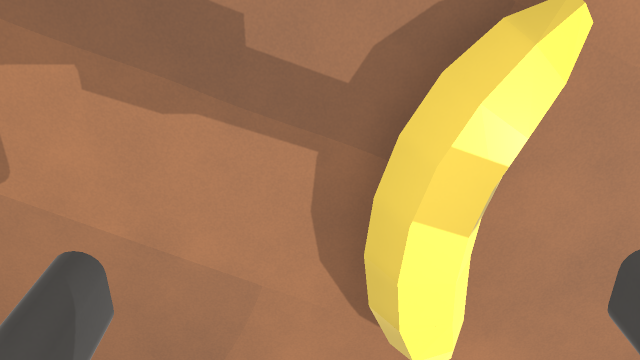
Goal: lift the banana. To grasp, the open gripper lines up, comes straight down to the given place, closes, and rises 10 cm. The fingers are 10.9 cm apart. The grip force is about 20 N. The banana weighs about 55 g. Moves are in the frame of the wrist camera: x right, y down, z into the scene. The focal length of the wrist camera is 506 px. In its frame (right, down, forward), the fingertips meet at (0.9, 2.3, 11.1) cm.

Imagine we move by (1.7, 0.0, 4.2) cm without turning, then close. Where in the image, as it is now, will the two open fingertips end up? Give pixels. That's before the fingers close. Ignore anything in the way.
(227, 258) and (588, 255)

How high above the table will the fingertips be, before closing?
0.8 cm

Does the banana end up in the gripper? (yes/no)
yes

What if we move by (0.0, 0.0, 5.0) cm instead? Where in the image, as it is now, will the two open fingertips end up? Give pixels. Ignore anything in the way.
(177, 253) and (519, 251)

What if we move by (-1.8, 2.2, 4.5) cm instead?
(111, 328) and (467, 325)

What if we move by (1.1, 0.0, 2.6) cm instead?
(194, 266) and (596, 263)

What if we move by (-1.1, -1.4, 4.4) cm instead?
(135, 210) and (492, 208)
